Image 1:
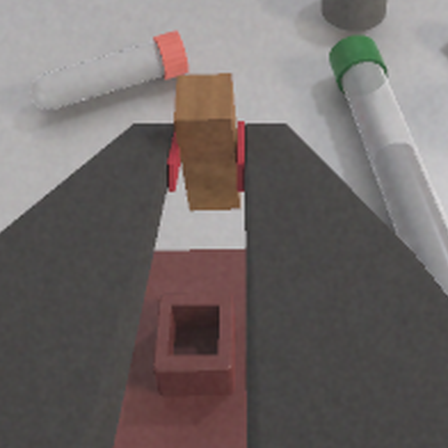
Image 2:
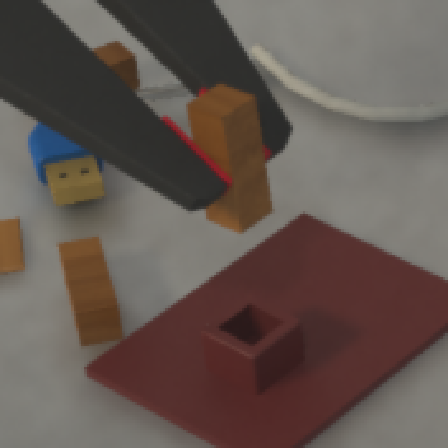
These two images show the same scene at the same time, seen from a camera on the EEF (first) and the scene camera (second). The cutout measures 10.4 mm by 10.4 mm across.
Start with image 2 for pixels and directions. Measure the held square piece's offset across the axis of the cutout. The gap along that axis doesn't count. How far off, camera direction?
10.3 mm too close to the camera.
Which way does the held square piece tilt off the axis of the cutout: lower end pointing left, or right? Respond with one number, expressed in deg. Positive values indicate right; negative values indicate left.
2.3
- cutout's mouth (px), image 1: (194, 329)
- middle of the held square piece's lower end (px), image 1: (215, 187)
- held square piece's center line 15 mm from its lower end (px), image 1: (209, 139)
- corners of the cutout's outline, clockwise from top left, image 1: (171, 305), (219, 304), (218, 355), (167, 355)
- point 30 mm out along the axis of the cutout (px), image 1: (181, 245)
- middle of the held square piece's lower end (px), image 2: (240, 215)
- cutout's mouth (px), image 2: (251, 324)
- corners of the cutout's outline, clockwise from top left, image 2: (216, 327), (249, 304), (285, 321), (252, 346)
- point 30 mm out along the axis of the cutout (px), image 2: (237, 212)
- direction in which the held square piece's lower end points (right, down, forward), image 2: [0.05, 0.79, 0.61]
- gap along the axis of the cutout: 36.5 mm
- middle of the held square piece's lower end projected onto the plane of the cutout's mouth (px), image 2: (256, 354)
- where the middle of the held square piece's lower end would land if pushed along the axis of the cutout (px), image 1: (226, 292)
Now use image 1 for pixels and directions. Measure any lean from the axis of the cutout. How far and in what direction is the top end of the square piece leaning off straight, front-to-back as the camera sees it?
3.7° toward the camera
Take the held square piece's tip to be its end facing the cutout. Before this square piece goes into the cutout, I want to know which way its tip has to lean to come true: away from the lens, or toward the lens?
Toward the lens
